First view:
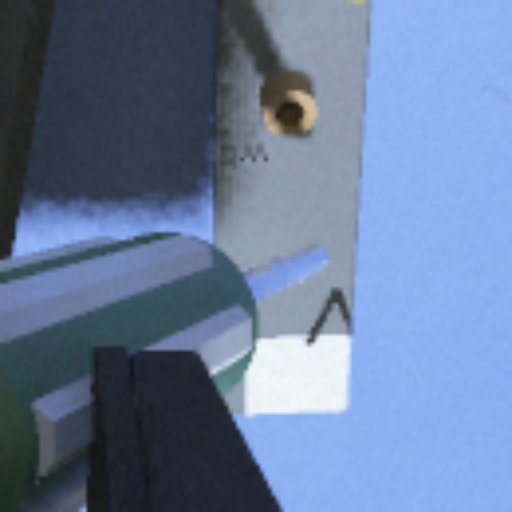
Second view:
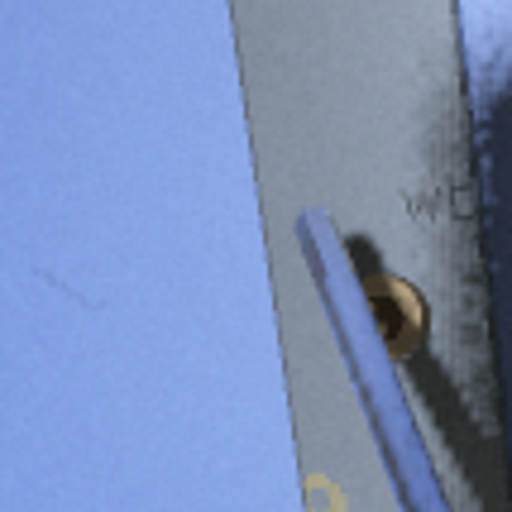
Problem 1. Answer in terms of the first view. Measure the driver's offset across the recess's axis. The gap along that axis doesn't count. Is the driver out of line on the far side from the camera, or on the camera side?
On the far side from the camera, 6.7 mm.
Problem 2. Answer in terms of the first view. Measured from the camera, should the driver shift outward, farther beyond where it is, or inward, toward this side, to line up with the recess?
Inward
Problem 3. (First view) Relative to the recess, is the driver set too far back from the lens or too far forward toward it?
Too far back from the lens, 6.7 mm.
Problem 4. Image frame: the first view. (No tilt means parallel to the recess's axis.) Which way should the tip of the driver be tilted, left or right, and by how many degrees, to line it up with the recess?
Left, 9.3 degrees
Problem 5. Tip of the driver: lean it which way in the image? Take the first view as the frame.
Left
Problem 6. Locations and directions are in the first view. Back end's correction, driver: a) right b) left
a
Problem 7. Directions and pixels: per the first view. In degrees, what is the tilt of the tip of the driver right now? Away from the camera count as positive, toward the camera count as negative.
+33.3°
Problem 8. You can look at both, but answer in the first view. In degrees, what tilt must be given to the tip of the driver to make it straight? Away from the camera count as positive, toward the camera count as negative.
-33.3°
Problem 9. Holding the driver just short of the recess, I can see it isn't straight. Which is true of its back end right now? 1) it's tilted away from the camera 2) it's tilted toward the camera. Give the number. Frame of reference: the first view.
2
